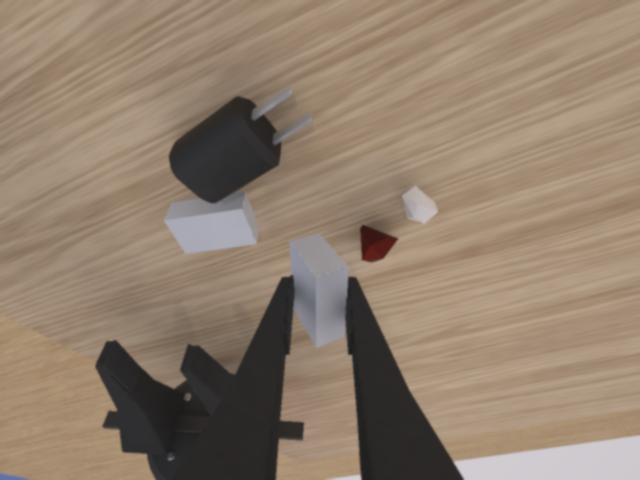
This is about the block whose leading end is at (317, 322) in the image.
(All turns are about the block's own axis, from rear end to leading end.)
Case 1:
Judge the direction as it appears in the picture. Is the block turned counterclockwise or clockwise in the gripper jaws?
counterclockwise
